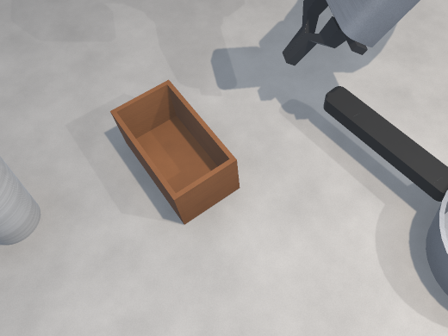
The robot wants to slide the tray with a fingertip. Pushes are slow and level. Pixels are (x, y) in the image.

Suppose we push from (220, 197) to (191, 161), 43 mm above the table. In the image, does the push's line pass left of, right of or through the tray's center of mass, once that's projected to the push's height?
Through it

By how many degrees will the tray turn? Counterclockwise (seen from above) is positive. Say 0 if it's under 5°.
0
